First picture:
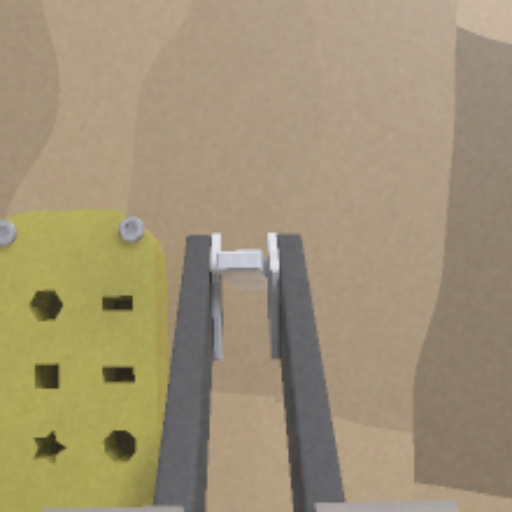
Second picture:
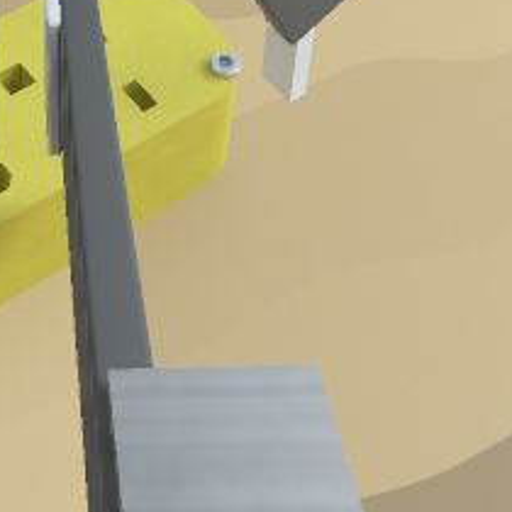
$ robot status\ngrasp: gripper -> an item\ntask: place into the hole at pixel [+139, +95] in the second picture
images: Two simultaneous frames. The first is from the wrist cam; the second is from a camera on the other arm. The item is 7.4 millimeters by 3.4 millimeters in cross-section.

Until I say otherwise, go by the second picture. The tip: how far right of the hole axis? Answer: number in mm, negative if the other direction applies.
26.0
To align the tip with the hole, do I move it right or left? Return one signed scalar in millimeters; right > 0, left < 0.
-26.0
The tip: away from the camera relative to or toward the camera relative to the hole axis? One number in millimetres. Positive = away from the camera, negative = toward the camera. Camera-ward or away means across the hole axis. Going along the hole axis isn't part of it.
-25.2
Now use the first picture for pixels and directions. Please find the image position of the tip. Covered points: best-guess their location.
[257, 282]
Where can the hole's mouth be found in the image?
[117, 303]
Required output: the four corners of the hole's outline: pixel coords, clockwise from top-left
[101, 296], [132, 295], [132, 310], [102, 311]
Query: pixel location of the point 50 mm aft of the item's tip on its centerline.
[238, 260]
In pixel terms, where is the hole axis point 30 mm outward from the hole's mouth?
[96, 296]
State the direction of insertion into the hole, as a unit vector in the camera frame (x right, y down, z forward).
[0.02, 0.04, 1.00]
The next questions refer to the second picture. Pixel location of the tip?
[283, 86]
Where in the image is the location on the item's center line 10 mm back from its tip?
[288, 46]
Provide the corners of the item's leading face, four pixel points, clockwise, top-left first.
[265, 77], [276, 71], [301, 94], [290, 101]
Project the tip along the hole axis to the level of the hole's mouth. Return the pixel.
[261, 212]
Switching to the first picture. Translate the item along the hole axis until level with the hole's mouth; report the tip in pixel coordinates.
[259, 292]
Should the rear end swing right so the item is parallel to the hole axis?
Yes
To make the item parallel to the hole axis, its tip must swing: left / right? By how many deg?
Left, 2°
